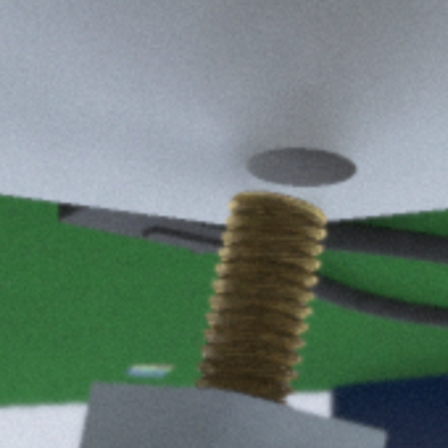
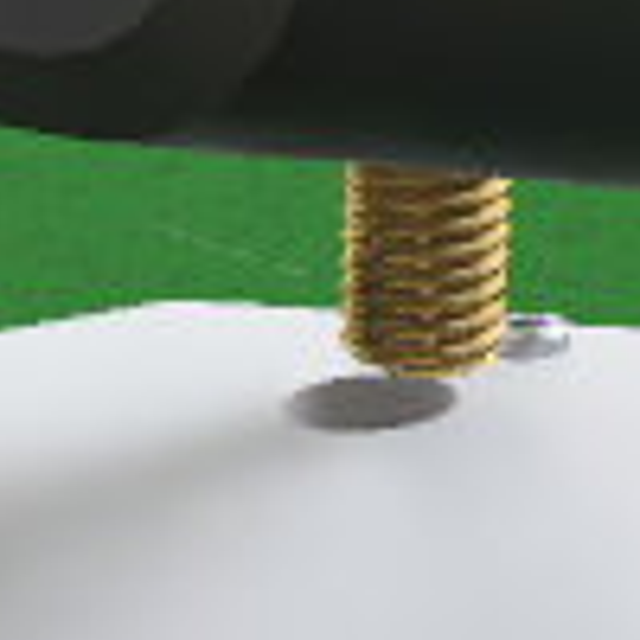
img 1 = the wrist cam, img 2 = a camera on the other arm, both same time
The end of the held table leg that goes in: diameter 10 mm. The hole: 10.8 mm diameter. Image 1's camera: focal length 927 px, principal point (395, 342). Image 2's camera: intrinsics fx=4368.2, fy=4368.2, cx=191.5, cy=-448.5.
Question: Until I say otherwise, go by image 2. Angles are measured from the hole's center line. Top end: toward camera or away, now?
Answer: toward
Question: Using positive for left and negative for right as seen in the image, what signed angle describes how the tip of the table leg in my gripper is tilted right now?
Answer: 6°
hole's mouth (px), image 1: (301, 168)
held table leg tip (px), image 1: (279, 207)
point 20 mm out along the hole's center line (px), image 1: (297, 372)
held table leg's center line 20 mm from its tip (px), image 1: (241, 406)
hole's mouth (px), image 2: (369, 402)
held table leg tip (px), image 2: (421, 345)
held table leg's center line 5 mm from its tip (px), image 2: (424, 267)
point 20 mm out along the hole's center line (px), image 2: (342, 76)
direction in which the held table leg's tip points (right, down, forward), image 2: [-0.02, 0.97, 0.24]
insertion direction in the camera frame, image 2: [0.09, 0.99, 0.12]
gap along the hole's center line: 3 mm
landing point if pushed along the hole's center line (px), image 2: (425, 396)
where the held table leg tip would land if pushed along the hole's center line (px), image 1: (280, 177)
